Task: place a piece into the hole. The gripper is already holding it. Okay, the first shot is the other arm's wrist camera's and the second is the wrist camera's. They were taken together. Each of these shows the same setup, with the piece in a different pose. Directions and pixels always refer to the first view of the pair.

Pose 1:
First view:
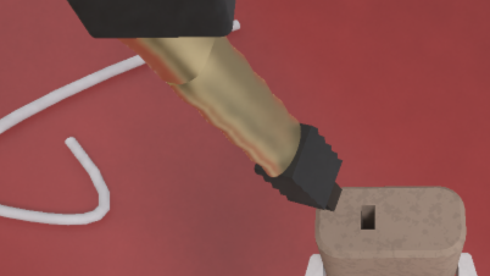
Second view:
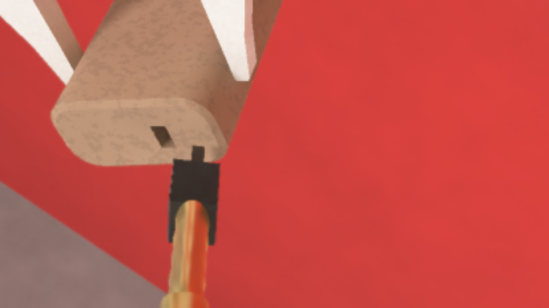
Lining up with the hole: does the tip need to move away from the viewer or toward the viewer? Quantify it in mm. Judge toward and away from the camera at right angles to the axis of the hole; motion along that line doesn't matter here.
2.5 mm toward

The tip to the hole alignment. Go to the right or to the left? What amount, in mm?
4.9 mm right

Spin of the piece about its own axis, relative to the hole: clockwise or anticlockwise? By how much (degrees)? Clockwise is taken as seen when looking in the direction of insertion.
22 deg clockwise

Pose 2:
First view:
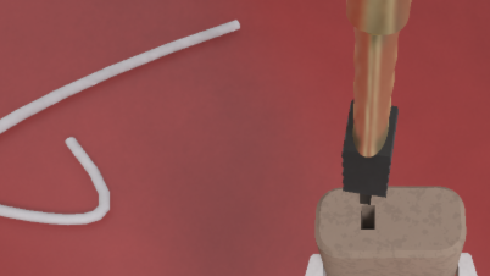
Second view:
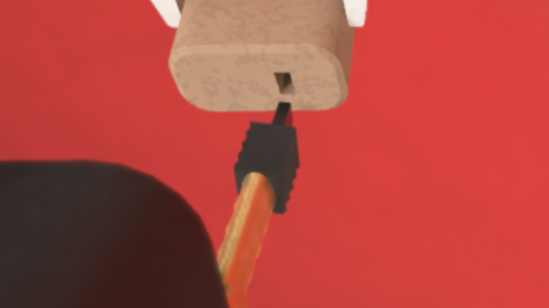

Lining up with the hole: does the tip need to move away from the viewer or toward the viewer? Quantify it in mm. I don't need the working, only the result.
2.1 mm toward

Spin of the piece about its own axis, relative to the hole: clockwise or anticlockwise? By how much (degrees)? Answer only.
8 deg clockwise

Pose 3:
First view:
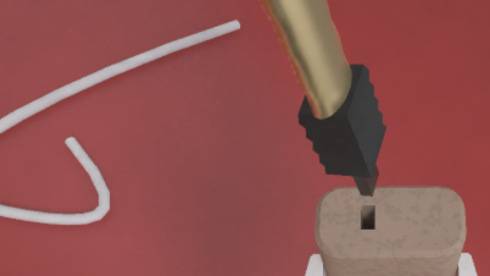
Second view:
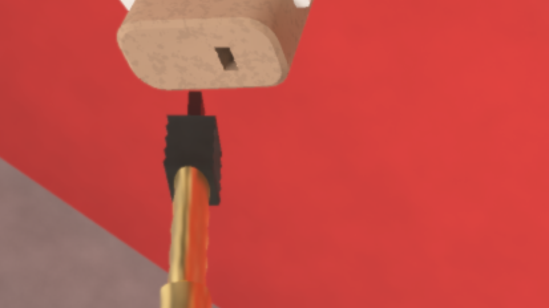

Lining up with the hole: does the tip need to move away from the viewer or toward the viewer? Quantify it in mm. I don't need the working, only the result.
1.5 mm away

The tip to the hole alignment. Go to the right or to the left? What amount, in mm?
0.8 mm left

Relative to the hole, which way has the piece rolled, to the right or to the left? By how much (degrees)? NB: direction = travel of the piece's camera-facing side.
14 deg left

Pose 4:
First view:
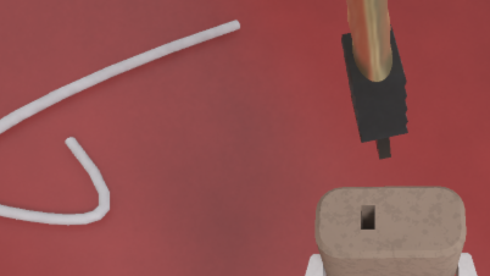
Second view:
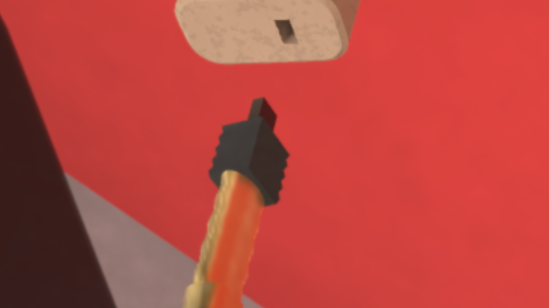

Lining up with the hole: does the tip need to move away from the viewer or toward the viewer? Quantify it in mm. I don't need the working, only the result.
5.1 mm toward

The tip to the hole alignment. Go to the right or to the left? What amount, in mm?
2.8 mm left

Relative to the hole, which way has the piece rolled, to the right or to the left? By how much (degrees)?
11 deg right

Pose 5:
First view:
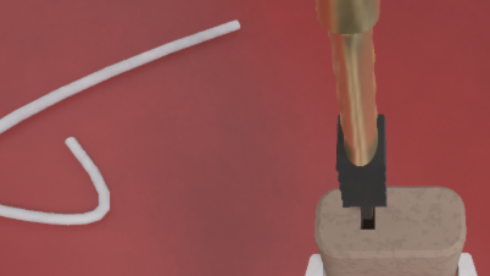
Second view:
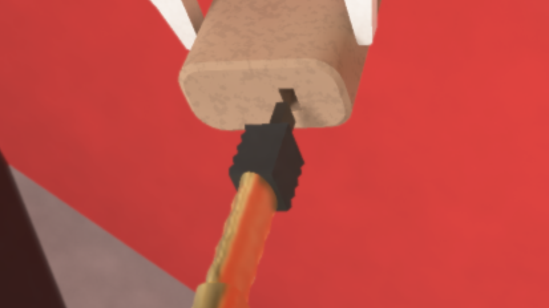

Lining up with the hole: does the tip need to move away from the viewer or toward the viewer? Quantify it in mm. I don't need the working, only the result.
0.0 mm

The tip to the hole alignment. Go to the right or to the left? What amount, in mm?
0.0 mm

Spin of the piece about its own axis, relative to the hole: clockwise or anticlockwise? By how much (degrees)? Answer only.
0 deg
